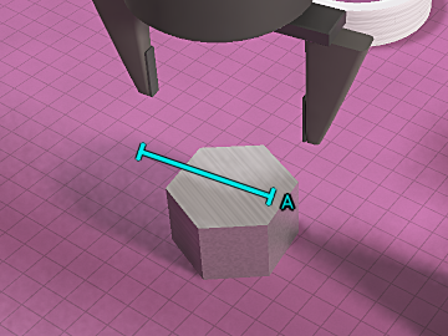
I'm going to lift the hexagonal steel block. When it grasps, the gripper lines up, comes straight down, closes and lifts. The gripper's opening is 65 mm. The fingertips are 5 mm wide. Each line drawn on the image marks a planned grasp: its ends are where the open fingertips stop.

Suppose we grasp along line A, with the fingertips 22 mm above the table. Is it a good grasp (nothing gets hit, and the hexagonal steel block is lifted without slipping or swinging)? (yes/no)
no
